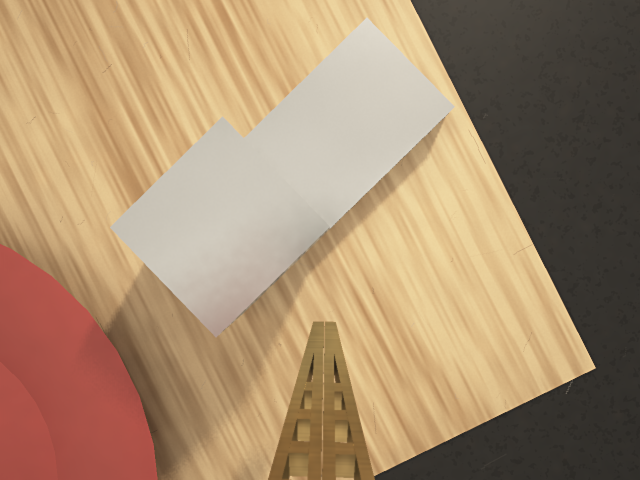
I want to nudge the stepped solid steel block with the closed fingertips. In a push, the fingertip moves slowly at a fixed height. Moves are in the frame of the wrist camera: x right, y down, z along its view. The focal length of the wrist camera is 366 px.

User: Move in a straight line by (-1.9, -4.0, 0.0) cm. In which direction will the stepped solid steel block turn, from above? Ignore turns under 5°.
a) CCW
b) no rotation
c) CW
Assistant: b

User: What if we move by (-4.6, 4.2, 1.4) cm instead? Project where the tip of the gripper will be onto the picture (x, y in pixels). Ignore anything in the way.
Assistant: (202, 431)
